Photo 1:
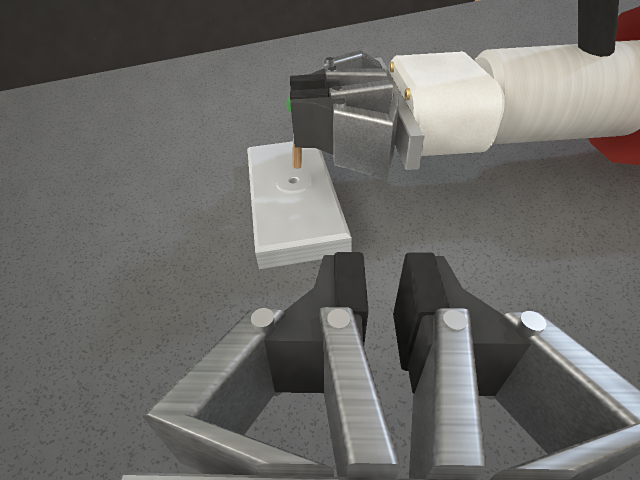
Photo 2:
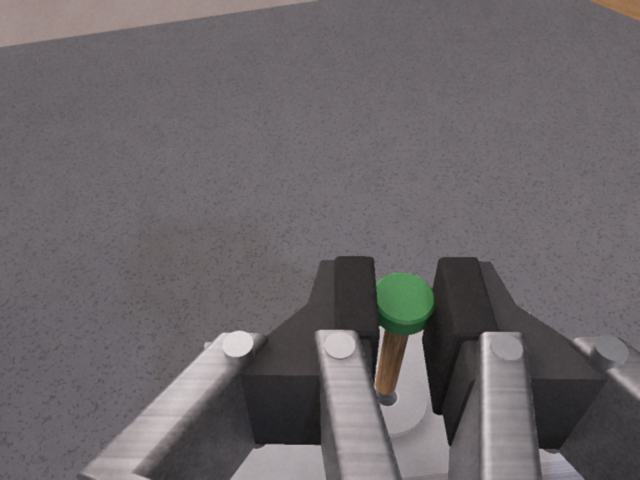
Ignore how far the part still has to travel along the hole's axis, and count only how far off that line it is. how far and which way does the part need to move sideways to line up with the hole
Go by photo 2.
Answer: 0.7 mm right
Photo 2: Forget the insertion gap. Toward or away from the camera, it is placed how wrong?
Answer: Too much toward the camera
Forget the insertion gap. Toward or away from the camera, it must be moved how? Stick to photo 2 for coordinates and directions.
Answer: Away from the camera
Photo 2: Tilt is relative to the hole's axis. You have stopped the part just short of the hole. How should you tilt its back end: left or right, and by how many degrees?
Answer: Left, 3°
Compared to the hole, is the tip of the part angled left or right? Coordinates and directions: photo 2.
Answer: Left.
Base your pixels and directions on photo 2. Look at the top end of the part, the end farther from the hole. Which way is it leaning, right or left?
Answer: Right
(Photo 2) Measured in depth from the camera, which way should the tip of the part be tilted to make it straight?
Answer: Toward the camera
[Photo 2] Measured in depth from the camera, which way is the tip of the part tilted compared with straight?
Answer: Away from the camera
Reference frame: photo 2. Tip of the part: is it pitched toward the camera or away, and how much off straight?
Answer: Away, 6°
